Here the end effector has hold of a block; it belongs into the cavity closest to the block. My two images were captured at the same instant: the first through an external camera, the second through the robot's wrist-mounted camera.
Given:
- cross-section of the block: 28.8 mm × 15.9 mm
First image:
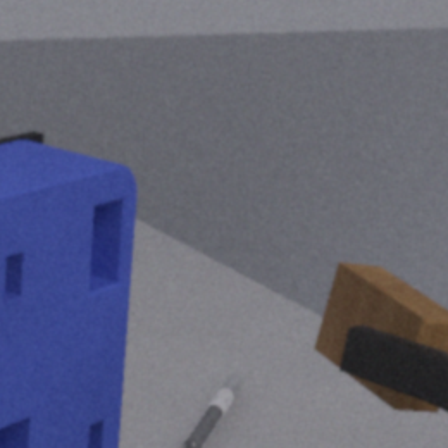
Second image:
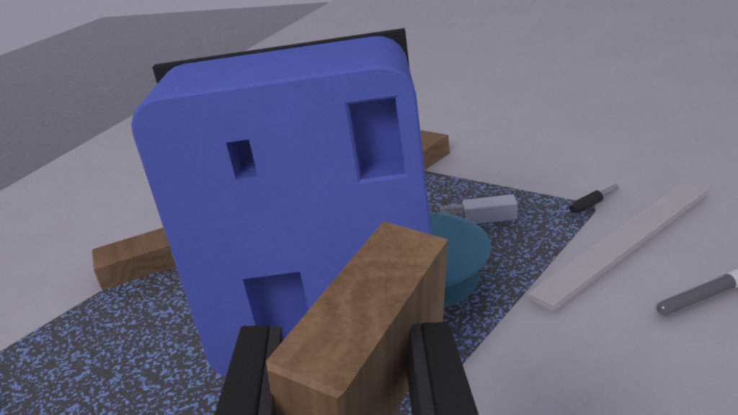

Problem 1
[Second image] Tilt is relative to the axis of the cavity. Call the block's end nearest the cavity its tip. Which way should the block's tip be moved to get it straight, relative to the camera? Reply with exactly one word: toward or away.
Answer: away
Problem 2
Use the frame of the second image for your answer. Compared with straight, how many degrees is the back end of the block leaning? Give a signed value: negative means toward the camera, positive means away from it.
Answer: +3°
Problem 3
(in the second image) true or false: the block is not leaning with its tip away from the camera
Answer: true
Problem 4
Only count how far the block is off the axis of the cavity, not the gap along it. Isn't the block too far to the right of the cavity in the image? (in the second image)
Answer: Yes
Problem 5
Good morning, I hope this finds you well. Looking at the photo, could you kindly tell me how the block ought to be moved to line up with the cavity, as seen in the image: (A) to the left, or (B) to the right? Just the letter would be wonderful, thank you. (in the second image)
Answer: A
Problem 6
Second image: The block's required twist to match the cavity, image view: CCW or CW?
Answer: CCW
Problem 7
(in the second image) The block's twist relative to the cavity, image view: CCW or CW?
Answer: CW
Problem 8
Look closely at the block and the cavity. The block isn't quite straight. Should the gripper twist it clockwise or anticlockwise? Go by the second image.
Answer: anticlockwise
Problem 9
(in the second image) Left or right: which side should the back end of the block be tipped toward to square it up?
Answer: Right
